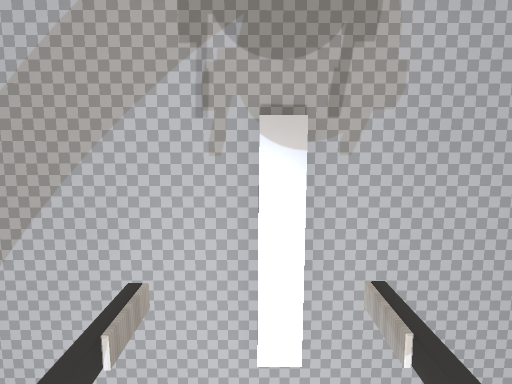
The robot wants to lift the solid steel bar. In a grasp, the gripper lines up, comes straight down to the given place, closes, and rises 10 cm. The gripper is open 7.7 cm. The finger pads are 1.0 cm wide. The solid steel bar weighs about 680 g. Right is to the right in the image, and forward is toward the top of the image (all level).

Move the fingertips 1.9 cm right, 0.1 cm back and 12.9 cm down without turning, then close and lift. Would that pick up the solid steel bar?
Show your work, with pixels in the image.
Open fingertips: (229, 219) and (335, 218)
Their height above the table: 0.4 cm
Way in: clear.
The fingers overlap it by 1.1 cm from their tips.
Width at the pads: 3.2 cm
Once gripped, the pads press on it head-on.
Weight: about 680 g
Center of mass: (280, 244), 1.8 cm horizontally from the middle of where it's gripped
The pads can hold that.
Answer: Yes.

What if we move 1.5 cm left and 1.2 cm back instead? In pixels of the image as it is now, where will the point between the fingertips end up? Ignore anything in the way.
(216, 324)

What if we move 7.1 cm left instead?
(58, 294)

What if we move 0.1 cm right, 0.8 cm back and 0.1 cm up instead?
(259, 317)

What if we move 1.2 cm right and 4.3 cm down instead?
(280, 255)
